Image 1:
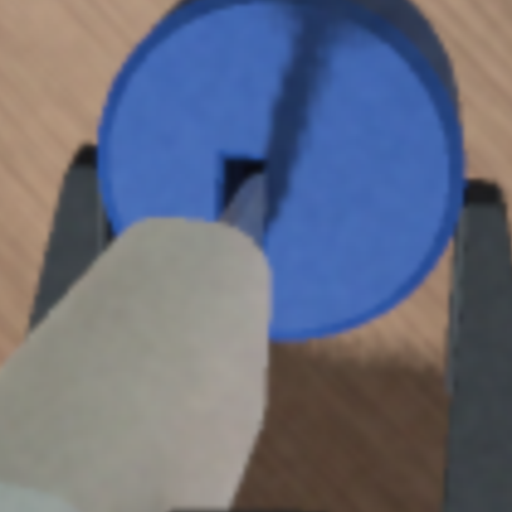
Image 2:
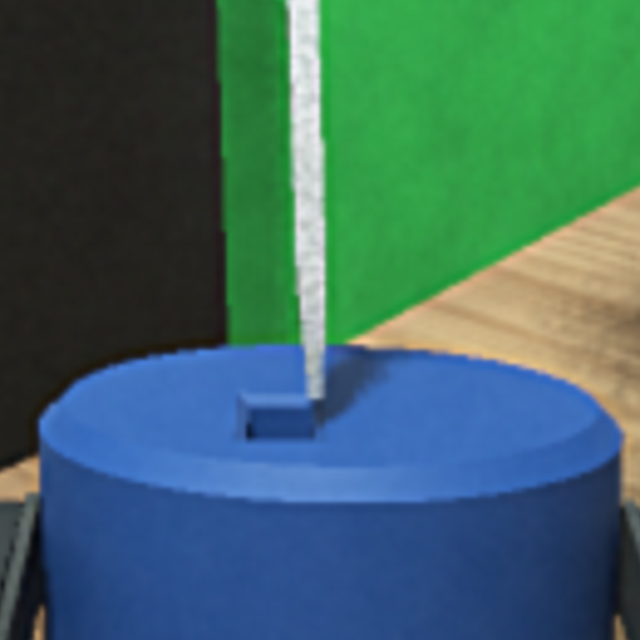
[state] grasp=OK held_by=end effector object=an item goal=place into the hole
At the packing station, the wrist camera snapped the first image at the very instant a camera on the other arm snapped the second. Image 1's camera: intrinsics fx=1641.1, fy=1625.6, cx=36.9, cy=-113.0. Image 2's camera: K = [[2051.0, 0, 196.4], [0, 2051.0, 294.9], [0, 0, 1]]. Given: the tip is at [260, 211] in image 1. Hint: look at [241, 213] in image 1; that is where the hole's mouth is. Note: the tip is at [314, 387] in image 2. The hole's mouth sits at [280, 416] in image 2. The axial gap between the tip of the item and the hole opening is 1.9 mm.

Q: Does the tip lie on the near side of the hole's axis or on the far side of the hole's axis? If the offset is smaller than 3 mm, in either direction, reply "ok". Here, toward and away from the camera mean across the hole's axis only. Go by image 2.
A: ok
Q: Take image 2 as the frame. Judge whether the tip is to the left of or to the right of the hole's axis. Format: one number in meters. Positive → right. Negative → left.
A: 0.002
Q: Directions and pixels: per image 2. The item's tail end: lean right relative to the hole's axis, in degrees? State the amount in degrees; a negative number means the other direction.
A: -3
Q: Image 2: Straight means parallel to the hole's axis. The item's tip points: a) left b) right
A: b
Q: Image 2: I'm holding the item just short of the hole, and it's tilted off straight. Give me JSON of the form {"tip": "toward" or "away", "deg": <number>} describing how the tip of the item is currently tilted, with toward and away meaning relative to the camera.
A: {"tip": "toward", "deg": 3}
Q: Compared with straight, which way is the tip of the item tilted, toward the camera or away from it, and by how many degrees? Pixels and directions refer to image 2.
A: Toward the camera, 3°
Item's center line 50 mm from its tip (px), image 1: [180, 344]
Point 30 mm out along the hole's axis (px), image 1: [208, 297]
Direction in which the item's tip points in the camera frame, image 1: [0.27, -0.04, 0.96]
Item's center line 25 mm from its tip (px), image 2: [303, 37]
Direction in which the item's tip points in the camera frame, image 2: [0.04, 0.99, 0.13]
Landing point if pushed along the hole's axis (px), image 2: [313, 413]
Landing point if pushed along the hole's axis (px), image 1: [262, 206]
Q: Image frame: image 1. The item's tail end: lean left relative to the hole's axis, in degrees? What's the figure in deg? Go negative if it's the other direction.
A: 3
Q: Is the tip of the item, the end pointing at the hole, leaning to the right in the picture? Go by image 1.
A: Yes
